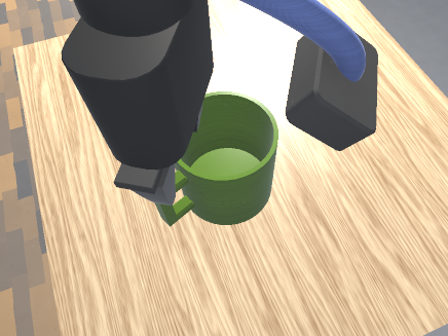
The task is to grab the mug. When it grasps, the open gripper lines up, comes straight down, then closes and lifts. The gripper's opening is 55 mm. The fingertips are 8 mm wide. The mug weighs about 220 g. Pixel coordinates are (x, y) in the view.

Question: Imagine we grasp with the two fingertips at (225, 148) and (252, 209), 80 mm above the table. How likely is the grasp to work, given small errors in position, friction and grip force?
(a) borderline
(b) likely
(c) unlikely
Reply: a
